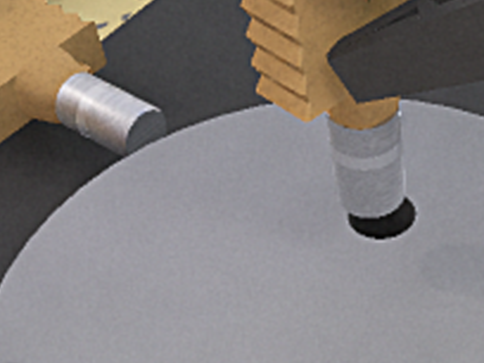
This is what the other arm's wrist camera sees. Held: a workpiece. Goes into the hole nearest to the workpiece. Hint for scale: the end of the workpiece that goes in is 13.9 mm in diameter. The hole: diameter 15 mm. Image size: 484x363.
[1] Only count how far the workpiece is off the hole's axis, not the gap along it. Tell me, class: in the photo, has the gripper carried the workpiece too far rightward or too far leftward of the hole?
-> It has carried it too far leftward.
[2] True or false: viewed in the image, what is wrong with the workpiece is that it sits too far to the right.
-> False
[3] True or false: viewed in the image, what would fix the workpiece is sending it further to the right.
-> True
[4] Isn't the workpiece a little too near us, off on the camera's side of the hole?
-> Yes
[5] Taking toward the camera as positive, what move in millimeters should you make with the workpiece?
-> -12.3 mm
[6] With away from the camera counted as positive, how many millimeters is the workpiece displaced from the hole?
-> -12.3 mm
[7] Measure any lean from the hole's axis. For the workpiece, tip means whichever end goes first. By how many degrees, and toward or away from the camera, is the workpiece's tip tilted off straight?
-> 2 degrees, toward the camera.
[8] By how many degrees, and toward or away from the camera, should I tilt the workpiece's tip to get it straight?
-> 2 degrees, away from the camera.
